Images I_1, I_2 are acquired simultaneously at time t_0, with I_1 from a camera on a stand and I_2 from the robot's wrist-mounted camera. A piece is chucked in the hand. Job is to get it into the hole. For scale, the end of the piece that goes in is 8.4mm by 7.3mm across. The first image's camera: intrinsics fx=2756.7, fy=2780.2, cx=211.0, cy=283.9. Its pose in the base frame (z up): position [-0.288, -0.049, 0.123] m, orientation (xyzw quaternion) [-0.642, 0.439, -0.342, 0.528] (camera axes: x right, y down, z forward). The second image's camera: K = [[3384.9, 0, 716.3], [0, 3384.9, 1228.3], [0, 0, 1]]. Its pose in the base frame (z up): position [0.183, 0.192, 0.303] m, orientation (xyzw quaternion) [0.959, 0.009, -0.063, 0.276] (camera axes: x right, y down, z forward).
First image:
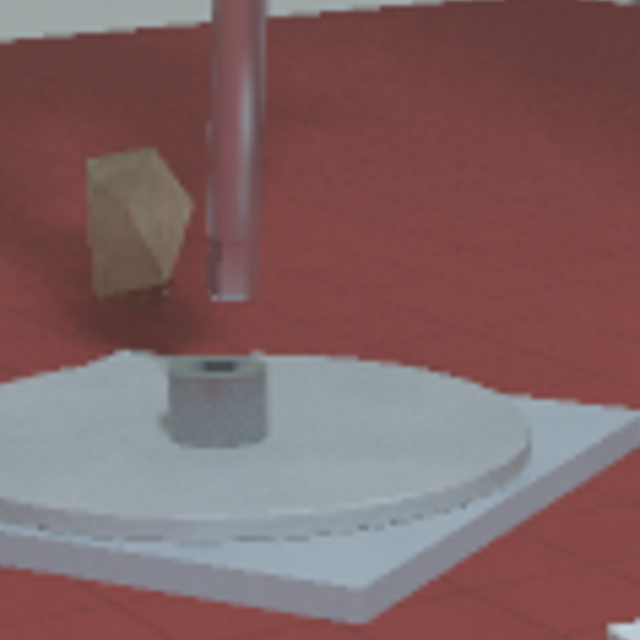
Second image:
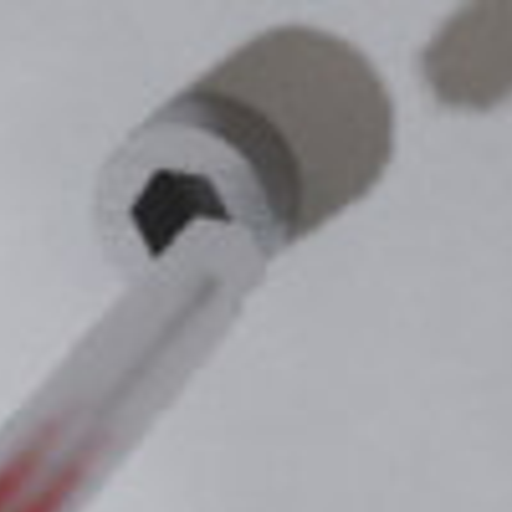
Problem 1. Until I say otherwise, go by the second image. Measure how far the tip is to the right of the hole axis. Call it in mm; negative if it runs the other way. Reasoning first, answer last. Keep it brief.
Tip at (221,261), hole at (181,219)
Gap along the axis ≈ 10.1 mm
Pushed straight in, it lands at (251,227)
Its miss has a component of 69.4 px to the right
Scale that way ≈ 11.44 px/mm
Offset = 69.4 / 11.44 = 6.1 mm
=> 6.1

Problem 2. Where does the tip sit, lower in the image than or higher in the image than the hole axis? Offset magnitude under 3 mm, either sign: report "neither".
neither

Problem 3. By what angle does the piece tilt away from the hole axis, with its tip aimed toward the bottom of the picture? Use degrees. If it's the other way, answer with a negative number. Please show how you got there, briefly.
Tip at (221,261)
30 mm back along its center line: (97,405)
If it were straight, that would be at (122,376)
The difference has a component of 31.7 px toward the bottom of the picture
At about 12.99 px/mm, that's 31.7 / 12.99 = 2.4 mm
Its back end leans asin(2.4 / 30) = 5° that way, so its tip points toward the top of the picture
=> -5

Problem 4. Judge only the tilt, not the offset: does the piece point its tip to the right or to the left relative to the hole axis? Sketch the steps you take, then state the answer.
Tip at (221,261)
30 mm back along its center line: (97,405)
If it were straight, that would be at (122,376)
The difference has a component of 29.0 px to the left
At about 12.87 px/mm, that's 29.0 / 12.87 = 2.3 mm
Its back end leans asin(2.3 / 30) = 4° that way, so its tip points to the right
=> Right

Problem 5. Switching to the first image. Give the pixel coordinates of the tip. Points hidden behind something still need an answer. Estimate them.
(233,294)

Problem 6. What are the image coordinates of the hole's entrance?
(216,366)

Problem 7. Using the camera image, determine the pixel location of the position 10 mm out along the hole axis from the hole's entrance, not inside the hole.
(215,303)

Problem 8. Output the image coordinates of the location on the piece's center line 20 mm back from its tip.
(236,171)

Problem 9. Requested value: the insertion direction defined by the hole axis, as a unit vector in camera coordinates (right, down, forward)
[0.02, 0.98, 0.21]

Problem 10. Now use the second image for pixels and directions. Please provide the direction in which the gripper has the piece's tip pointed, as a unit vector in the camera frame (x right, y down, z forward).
[0.20, -0.59, 0.78]

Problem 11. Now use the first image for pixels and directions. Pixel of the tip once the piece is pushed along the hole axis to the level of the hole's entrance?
(234,357)
